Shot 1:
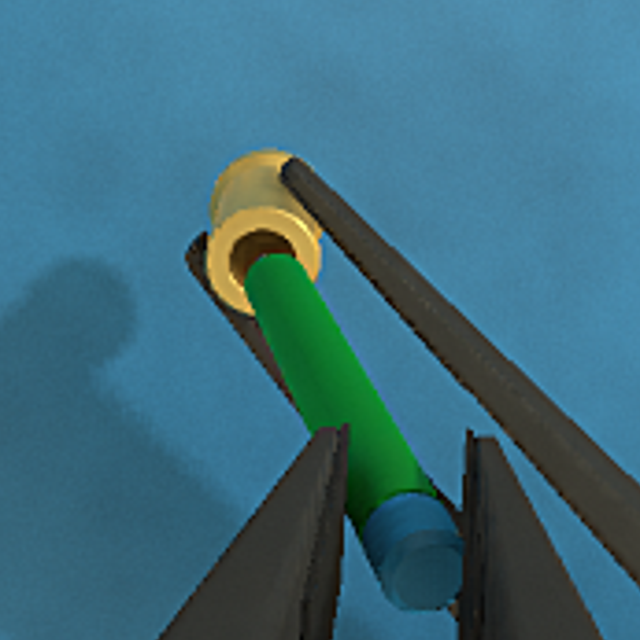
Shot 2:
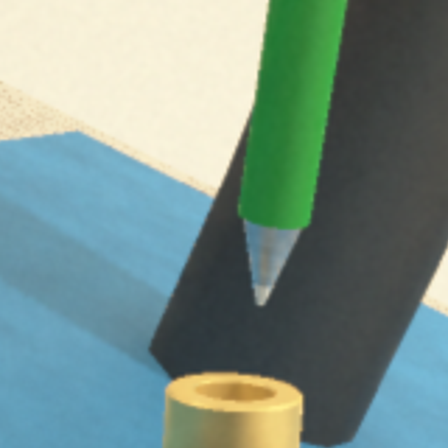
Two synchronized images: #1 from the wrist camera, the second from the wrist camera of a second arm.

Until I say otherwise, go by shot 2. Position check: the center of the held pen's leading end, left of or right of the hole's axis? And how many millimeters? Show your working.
Leading end at (260, 303), hole at (234, 389)
Gap along the axis ≈ 10.2 mm
Pushed straight in, it lands at (254, 386)
Its miss has a component of 18.9 px right
Scale that way ≈ 8.4 px/mm
Offset = 18.9 / 8.4 = 2.2 mm
Answer: 2.2 mm right
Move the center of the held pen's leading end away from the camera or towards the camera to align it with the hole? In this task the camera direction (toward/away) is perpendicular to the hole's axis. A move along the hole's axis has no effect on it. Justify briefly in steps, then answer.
Shot 2: leading end at (260, 303), hole at (234, 389)
Shot 1: leading end at (262, 257), hole at (262, 262)
Let g be the gap along the axis, d the offset away from shot 2's camera, and s the offset to the right in shot 2
s ≈ 2.3 mm
In shot 2 it looks 10.4 mm out along the axis: 0.97 g + 0.25 d = 10.4
In shot 1 it looks 0.0 mm across the axis (right is positive): -0.74 d + 0.67 s = 0.0
Solving: g = 10.2 mm, d = 2.1 mm
Answer: towards
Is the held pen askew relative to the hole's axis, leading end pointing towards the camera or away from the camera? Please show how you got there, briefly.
If it were straight, the held pen would be seen about 79° from end-on
It's seen about 68° from end-on
Its tail end leans 79 - 68 = 11° towards the camera, so its leading end points away from the camera
Answer: away
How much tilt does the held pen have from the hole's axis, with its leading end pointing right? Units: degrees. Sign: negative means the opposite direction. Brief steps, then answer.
Leading end at (260, 303)
30 mm back along its center line: (299, 53)
If it were straight, that would be at (278, 47)
The difference has a component of 20.3 px right
At about 8.91 px/mm, that's 20.3 / 8.91 = 2.3 mm
Its tail end leans asin(2.3 / 30) = 4° that way, so its leading end points left
Answer: -4
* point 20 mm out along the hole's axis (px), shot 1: (258, 297)
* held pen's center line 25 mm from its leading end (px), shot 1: (296, 321)
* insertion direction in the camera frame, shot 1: [-0.11, -0.21, 0.97]
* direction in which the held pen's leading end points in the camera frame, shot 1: [-0.29, -0.30, 0.91]
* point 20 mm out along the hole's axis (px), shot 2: (246, 222)
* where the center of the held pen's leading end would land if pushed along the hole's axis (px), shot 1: (264, 242)
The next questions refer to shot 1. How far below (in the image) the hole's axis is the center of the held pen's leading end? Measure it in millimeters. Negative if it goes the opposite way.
-3.1
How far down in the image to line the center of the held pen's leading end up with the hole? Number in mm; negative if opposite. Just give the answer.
3.1
